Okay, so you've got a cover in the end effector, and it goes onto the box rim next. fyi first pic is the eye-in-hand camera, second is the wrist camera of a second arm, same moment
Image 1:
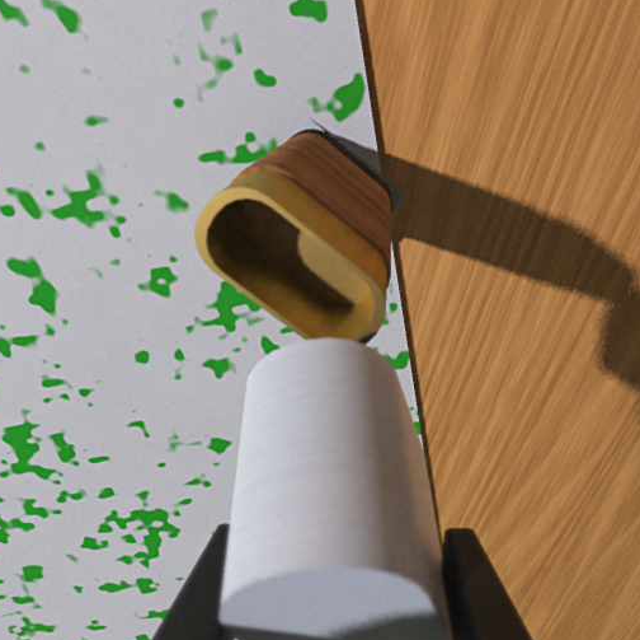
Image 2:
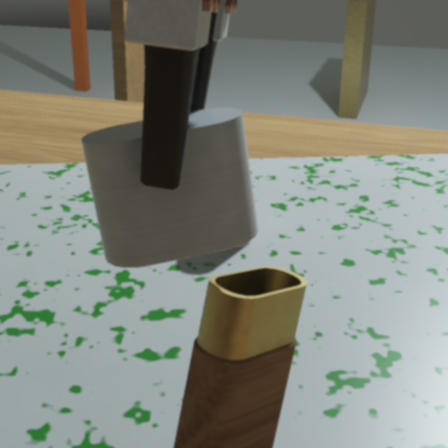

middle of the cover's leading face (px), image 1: (342, 429)
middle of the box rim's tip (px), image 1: (291, 274)
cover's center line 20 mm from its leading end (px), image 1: (348, 590)
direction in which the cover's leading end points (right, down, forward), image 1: [-0.04, -0.66, 0.75]
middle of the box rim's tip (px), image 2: (259, 281)
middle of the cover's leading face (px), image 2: (182, 242)
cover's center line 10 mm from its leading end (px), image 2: (174, 197)
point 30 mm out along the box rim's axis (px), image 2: (287, 147)
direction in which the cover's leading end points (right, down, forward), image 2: [0.15, 0.96, 0.24]
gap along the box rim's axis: 7 mm
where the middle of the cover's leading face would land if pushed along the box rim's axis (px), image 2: (176, 274)
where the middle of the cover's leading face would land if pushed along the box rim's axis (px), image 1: (346, 399)
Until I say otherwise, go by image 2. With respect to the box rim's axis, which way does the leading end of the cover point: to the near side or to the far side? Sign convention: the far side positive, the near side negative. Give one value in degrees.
6
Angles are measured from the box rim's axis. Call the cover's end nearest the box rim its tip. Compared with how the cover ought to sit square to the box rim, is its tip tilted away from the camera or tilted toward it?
Away from the camera
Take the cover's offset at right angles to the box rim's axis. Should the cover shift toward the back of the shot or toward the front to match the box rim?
Toward the back
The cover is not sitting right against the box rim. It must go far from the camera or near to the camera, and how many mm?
Far from the camera, by 7 mm.
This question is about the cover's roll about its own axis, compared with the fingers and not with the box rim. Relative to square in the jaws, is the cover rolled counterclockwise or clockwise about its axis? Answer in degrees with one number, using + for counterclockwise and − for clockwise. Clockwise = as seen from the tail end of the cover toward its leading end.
17
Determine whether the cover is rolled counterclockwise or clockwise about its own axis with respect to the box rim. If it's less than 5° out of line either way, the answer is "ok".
clockwise
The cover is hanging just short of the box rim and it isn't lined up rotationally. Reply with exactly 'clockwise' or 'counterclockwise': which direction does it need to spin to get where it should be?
counterclockwise
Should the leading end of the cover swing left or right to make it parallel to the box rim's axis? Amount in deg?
left, 18°
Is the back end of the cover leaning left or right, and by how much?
Left, 18°
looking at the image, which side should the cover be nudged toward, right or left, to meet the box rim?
right
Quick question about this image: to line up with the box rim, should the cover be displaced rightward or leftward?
It should be displaced rightward.
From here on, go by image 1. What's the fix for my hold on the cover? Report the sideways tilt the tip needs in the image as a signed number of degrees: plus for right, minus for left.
11°
